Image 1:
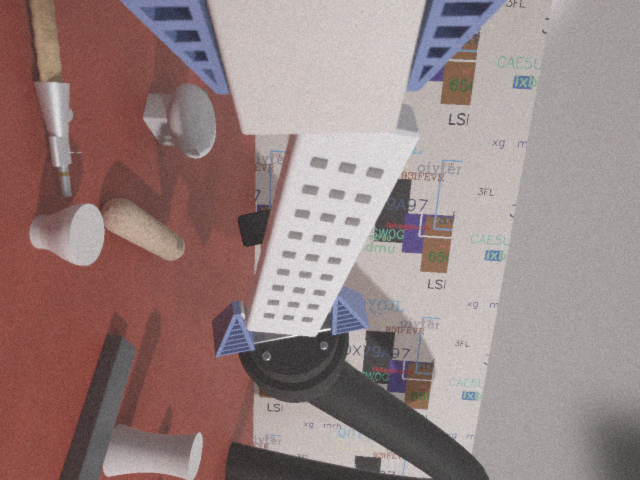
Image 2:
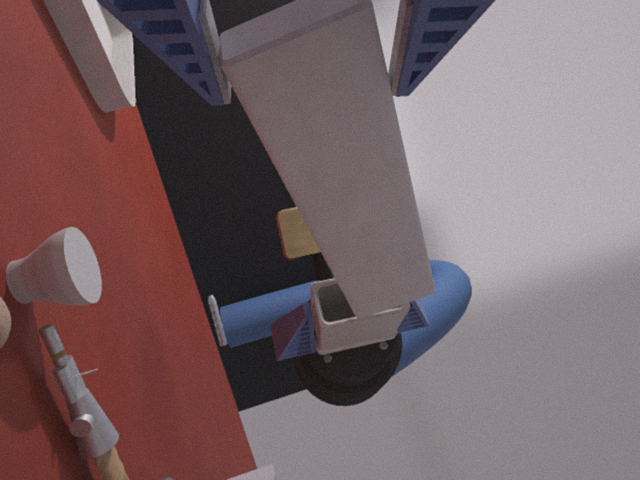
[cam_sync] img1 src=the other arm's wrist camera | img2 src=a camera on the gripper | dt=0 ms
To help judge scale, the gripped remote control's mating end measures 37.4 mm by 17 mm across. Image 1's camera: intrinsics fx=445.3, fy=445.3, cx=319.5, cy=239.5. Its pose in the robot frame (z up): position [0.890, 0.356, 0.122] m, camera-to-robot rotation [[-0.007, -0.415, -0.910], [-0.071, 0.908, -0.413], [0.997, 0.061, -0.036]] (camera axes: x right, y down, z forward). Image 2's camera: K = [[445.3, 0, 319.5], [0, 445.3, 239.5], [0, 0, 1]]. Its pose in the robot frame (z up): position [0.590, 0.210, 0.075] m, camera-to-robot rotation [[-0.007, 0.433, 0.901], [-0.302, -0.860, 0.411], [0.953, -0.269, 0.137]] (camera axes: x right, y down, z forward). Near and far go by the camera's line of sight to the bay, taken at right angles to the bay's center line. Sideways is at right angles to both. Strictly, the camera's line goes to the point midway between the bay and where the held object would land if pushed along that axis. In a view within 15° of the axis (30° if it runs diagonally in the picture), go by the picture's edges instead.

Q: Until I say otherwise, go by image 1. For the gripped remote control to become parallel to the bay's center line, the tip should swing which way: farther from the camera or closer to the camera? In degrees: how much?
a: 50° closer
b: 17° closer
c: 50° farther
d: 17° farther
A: b
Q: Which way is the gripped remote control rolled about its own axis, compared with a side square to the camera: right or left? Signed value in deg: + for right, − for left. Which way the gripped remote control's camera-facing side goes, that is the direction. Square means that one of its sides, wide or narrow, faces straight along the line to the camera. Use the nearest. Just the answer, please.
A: 17
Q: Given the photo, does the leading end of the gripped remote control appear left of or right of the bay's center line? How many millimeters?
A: right, 13 mm
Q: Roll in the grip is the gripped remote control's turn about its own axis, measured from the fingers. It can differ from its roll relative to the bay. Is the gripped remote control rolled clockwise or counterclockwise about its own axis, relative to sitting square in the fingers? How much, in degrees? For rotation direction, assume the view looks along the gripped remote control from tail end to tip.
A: counterclockwise, 9°
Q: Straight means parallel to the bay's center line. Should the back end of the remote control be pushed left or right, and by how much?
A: Right, 14°
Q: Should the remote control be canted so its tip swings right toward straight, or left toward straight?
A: Left
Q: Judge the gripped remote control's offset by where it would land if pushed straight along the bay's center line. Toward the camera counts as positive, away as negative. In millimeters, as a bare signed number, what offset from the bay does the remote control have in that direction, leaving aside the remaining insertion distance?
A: -4
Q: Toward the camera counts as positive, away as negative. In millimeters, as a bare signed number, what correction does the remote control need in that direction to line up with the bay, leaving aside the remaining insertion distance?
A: 4
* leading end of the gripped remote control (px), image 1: (361, 107)
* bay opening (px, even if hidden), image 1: (318, 102)
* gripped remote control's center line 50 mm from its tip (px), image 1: (320, 216)
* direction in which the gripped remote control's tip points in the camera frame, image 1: [0.25, -0.63, -0.74]
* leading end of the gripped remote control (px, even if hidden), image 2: (391, 292)
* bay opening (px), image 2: (359, 296)
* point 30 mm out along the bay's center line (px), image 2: (366, 272)
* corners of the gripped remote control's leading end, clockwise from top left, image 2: (351, 292), (422, 266), (433, 292), (359, 318)
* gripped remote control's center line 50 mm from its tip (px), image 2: (366, 226)
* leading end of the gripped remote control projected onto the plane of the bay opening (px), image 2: (389, 296)
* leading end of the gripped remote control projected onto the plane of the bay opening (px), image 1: (363, 92)
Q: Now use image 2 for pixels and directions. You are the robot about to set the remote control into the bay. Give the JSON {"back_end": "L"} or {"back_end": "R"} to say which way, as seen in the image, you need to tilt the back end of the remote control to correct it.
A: {"back_end": "R"}
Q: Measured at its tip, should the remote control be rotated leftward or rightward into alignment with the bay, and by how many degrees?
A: Leftward, 21°
